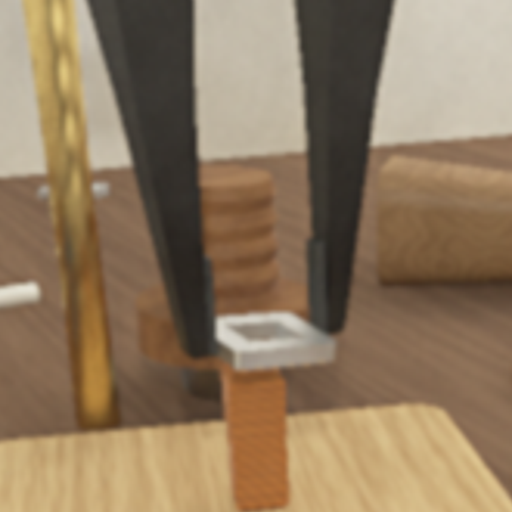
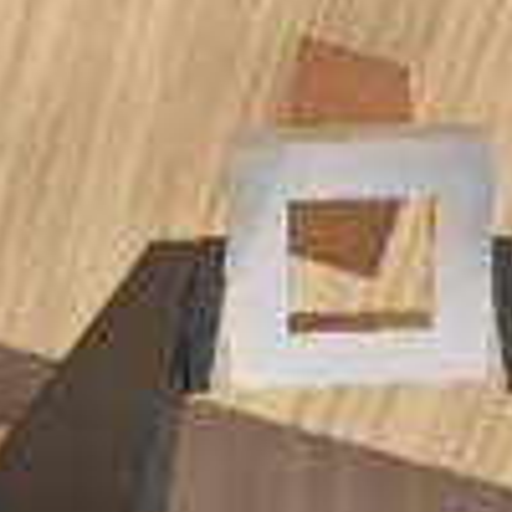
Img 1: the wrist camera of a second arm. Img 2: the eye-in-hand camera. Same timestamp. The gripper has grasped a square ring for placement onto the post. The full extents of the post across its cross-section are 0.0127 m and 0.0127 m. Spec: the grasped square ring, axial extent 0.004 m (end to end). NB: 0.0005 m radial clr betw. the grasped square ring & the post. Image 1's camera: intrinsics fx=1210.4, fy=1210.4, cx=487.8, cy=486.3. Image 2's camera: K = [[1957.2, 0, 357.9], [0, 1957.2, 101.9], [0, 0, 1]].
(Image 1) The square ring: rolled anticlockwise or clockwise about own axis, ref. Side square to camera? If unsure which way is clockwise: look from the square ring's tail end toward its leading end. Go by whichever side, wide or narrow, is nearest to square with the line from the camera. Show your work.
Across its leading end, its midline runs from (213, 354) to (311, 345)
Square to the camera, that would run from (208, 347) to (317, 353)
So it's rolled about 26° anticlockwise
Answer: Anticlockwise
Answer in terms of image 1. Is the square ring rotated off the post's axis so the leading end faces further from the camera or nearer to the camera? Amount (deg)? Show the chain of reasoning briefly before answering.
If it were straight, the square ring would be seen about 71° from end-on
It's seen about 72° from end-on
Its tail end leans 72 - 71 = 1° further from the camera, so its leading end points nearer to the camera
Answer: Nearer, 1°
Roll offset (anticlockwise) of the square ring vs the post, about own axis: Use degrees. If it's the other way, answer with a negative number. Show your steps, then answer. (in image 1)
Across its leading end, its midline runs from (213, 354) to (311, 345)
Matched to the post, that would run from (208, 349) to (316, 350)
So it's rolled about 18° anticlockwise
Answer: +18
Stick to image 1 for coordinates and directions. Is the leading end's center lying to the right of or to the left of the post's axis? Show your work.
Leading end at (263, 350), post at (252, 364)
Gap along the axis ≈ 3.7 mm
Pushed straight on, it lands at (264, 365)
Its miss has a component of 12.2 px to the right
Scale that way ≈ 4.42 px/mm
Offset = 12.2 / 4.42 = 2.8 mm
Answer: Right
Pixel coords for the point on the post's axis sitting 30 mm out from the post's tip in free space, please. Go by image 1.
(244, 235)
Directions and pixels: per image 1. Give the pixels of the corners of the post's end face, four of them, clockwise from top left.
(230, 360), (268, 357), (273, 369), (235, 372)
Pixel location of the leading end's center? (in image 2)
(356, 245)
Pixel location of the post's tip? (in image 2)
(333, 213)
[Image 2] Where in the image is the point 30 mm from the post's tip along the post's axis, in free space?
(328, 352)
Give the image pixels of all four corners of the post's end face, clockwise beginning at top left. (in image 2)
(303, 160), (390, 185), (362, 265), (276, 240)
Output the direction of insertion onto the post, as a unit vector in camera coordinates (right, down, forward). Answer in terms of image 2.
[0.00, -0.32, 0.95]
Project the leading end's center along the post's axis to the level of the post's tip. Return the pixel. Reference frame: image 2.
(356, 230)
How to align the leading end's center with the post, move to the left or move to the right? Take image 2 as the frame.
Left
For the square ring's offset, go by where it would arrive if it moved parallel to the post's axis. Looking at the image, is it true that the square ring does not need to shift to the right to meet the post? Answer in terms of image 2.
Yes
